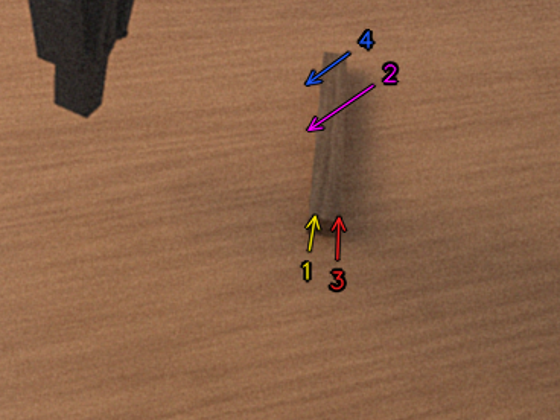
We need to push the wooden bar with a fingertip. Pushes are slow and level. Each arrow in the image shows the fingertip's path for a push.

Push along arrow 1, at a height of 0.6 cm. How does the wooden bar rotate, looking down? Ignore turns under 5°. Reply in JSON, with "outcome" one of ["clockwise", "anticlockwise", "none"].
{"outcome": "none"}
